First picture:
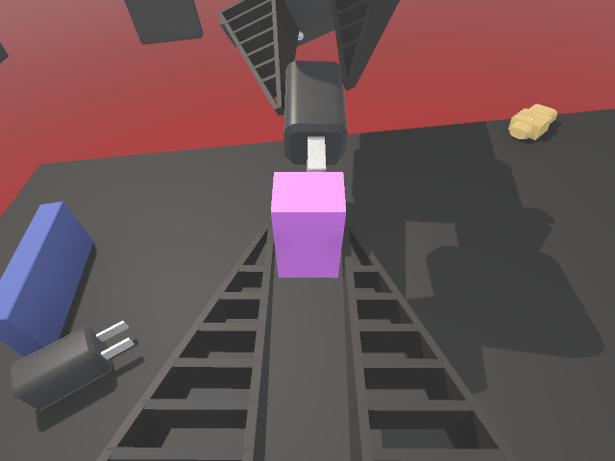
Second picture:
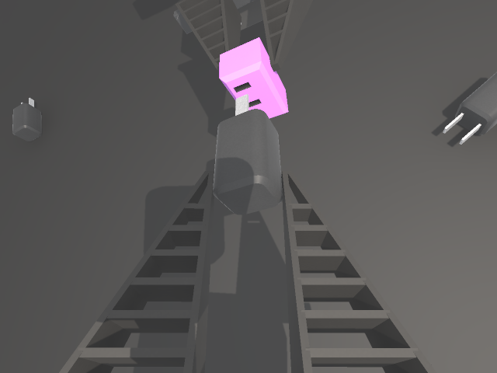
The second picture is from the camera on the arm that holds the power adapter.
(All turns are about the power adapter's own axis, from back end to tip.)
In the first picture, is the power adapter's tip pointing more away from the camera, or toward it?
toward
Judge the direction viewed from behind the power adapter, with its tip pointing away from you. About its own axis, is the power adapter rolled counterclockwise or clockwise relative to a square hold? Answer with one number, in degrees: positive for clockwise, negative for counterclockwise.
-27.4
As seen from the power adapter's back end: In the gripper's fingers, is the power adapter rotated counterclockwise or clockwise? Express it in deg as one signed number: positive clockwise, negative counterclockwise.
-27.4
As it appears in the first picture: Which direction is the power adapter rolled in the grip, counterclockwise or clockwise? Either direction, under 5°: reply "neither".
clockwise
